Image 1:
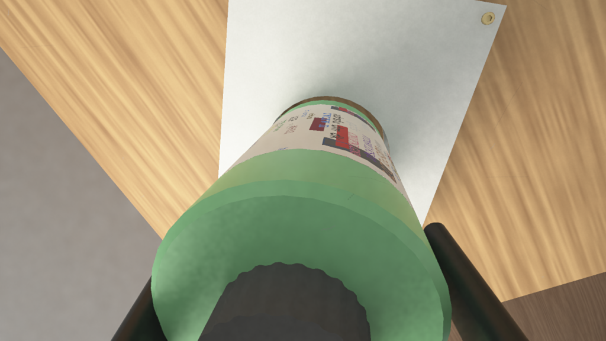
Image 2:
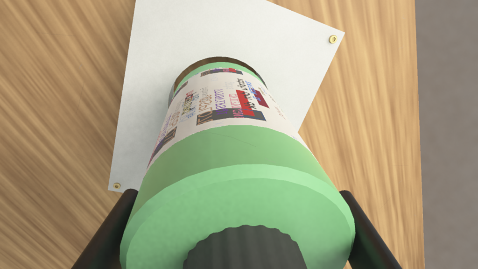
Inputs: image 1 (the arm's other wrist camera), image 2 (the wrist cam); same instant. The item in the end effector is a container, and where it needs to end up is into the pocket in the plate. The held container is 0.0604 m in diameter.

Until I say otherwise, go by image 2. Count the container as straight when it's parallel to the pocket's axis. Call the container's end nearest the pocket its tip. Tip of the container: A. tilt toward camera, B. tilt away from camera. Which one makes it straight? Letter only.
B
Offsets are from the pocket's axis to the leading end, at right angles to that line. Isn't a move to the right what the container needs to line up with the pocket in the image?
No
